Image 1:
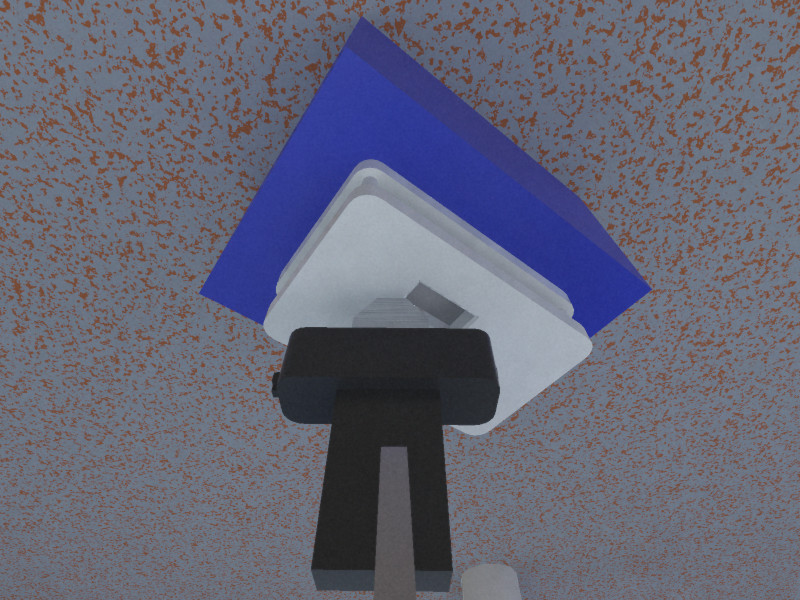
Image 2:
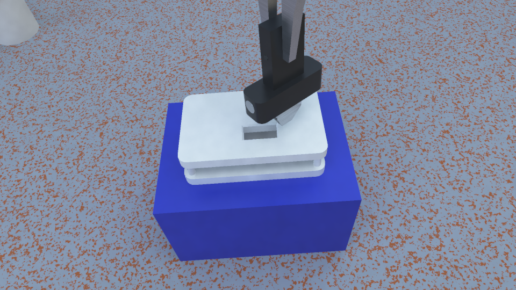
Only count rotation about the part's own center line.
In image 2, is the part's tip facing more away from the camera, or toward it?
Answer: Away
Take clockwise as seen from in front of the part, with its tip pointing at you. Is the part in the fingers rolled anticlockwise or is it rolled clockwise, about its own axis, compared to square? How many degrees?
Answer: 0.0°
